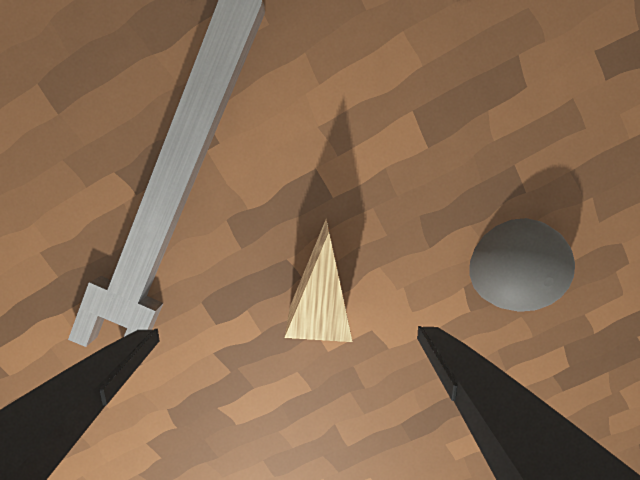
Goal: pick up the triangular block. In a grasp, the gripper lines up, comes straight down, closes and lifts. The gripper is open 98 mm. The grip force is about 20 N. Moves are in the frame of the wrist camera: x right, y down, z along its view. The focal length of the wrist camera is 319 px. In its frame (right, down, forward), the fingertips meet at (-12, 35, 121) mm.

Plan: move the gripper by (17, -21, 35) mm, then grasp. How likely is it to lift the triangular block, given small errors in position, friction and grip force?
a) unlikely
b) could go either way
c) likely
c
